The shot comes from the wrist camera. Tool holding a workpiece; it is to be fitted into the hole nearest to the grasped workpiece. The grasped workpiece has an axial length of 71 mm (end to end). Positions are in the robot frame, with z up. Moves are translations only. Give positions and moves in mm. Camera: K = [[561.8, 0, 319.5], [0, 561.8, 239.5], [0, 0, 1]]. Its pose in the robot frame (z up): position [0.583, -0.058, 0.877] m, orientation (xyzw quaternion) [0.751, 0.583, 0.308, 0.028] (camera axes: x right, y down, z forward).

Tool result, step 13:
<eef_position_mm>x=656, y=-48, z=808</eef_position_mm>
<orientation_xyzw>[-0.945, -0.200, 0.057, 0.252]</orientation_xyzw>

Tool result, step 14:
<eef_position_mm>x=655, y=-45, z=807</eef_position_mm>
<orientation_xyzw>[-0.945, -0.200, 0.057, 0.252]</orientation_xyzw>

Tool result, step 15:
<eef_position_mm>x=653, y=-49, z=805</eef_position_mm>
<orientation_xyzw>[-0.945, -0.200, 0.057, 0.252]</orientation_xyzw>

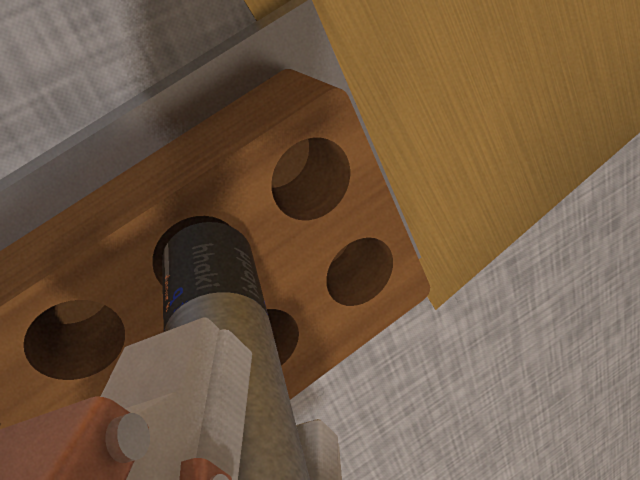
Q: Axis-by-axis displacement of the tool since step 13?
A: x=-3, y=-1, z=-3

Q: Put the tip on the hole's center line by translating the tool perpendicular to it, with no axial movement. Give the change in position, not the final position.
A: x=4, y=-1, z=0
